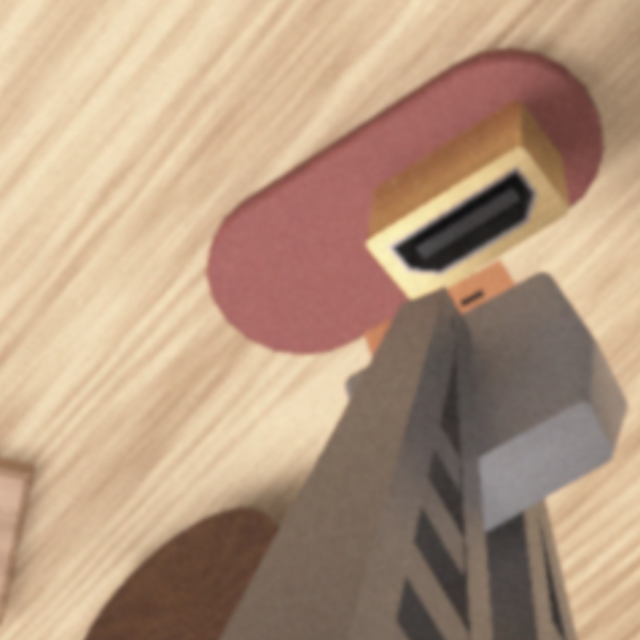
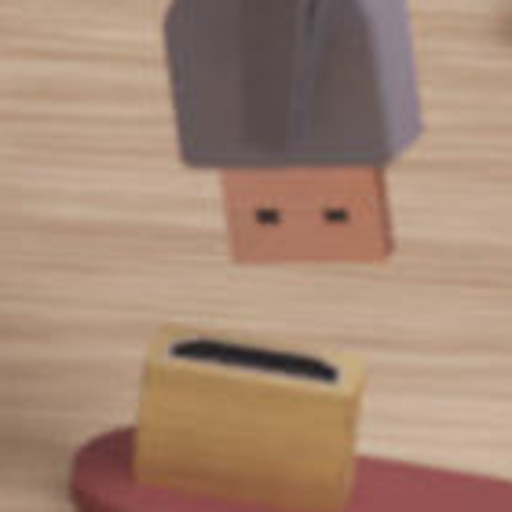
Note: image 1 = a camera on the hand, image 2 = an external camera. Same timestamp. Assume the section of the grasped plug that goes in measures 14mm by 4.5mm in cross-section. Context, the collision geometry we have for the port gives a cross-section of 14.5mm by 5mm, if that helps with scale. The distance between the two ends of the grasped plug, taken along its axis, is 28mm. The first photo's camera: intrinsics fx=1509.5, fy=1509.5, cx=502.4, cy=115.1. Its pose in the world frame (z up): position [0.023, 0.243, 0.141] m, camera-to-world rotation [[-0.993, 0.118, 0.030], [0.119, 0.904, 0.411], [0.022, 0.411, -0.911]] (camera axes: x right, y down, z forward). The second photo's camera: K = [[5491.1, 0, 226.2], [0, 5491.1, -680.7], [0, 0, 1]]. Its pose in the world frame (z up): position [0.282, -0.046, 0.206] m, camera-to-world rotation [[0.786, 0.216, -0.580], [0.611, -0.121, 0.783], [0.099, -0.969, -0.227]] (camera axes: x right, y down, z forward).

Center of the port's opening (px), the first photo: (467, 227)
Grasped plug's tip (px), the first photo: (442, 314)
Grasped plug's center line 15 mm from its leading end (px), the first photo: (480, 392)
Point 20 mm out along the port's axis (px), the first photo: (468, 342)
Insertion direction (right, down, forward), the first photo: [-0.02, -0.41, 0.91]
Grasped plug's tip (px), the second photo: (317, 255)
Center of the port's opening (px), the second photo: (255, 359)
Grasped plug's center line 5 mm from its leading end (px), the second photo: (309, 199)
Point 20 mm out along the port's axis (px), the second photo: (279, 140)
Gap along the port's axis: 9.6 mm
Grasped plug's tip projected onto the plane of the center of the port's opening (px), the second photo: (305, 359)
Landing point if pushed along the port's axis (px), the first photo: (443, 261)
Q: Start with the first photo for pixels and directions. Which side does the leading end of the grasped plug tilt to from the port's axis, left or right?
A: Left
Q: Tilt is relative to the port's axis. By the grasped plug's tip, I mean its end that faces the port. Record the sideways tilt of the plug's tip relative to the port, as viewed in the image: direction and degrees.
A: Left, 12.8°
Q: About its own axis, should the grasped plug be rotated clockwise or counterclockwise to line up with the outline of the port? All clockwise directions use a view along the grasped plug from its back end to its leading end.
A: Counterclockwise
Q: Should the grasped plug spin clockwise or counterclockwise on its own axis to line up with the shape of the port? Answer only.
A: Counterclockwise
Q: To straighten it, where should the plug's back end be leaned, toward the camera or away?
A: It should be leaned away from the camera.
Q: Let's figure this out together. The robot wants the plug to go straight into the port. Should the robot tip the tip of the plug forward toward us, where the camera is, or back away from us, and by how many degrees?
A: Forward toward us, 6.4 degrees.
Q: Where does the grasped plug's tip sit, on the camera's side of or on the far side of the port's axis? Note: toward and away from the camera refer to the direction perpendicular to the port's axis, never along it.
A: Far side
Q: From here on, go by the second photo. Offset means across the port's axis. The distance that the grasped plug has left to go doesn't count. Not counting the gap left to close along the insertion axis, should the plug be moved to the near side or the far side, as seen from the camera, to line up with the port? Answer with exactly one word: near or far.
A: near
